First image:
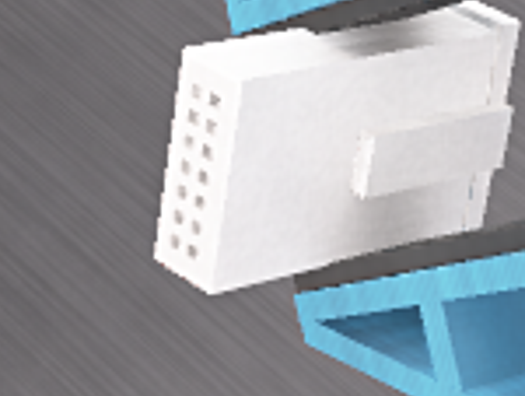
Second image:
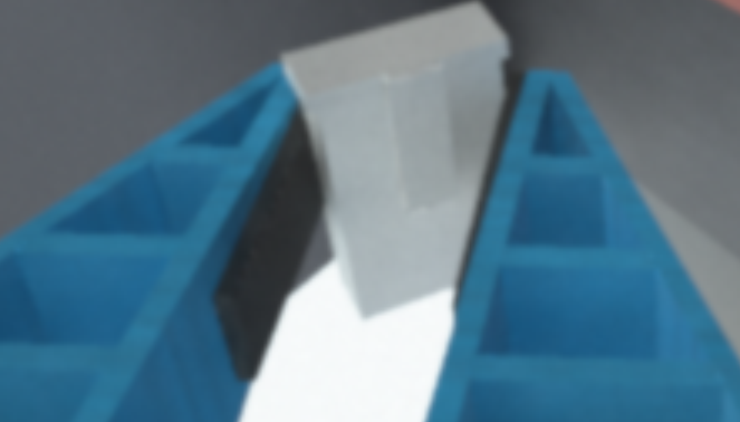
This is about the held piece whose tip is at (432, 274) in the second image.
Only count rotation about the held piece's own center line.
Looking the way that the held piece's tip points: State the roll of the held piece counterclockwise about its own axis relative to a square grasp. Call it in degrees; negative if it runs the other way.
32
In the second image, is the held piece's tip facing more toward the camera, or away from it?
Away
